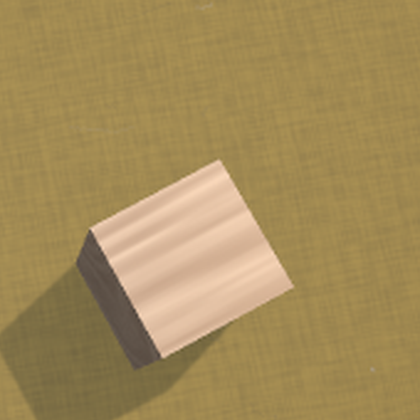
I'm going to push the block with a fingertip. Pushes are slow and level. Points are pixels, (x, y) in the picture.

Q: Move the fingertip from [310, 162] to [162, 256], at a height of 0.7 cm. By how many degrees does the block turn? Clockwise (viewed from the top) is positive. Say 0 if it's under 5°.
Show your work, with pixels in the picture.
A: In the picture, it goes mostly left.
The center of mass is at [173, 274]. Projected to the push's height, it's at [161, 284].
The push's line passes above the center of mass.
Pushing left, above the center of mass, turns it counterclockwise.
Answer: -39
